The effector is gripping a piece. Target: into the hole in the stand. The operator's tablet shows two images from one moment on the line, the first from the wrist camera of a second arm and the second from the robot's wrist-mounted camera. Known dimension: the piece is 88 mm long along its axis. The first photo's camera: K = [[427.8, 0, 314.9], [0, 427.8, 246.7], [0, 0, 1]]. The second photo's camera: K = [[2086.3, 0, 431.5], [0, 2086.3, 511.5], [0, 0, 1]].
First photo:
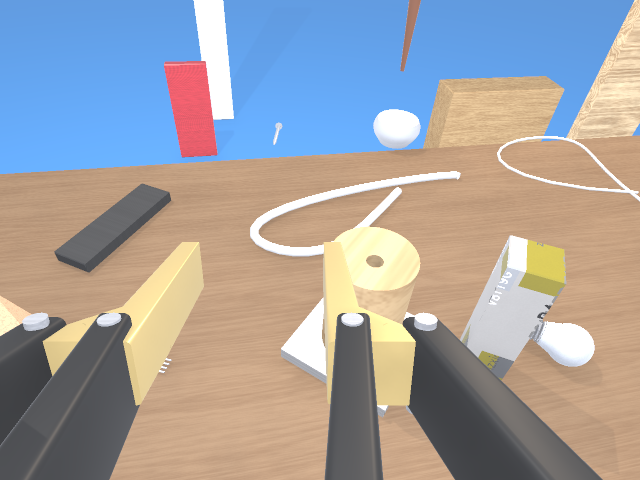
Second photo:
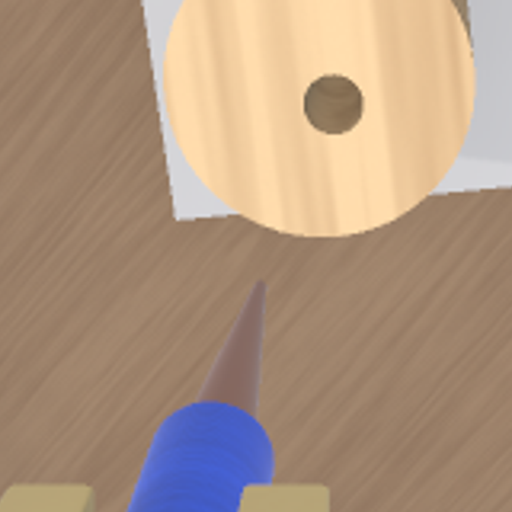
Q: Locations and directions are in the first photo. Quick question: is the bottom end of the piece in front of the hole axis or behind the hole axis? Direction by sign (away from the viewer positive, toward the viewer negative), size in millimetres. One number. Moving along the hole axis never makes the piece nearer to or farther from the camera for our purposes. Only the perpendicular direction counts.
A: 1
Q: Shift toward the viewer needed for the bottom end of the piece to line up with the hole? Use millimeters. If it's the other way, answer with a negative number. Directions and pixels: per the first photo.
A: 1
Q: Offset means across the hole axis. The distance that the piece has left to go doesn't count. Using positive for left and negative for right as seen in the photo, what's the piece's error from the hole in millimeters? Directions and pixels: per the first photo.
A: +4 mm
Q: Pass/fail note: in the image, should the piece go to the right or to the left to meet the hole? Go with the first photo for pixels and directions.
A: To the right
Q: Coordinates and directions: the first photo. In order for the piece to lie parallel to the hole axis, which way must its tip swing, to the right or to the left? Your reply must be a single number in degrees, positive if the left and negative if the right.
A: 0
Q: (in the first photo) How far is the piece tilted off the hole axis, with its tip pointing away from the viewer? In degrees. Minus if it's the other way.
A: 0
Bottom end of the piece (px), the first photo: [402, 70]
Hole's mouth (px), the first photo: [375, 261]
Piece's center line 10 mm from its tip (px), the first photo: [407, 38]
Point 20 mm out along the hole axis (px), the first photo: [381, 229]
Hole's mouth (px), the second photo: [333, 104]
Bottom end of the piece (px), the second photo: [260, 286]
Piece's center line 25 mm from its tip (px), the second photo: [238, 364]
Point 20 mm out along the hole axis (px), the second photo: [326, 134]
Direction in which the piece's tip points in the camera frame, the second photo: [0.00, -0.38, 0.93]
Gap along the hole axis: 89 mm
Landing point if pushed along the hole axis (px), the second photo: [308, 111]
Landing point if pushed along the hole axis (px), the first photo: [367, 258]
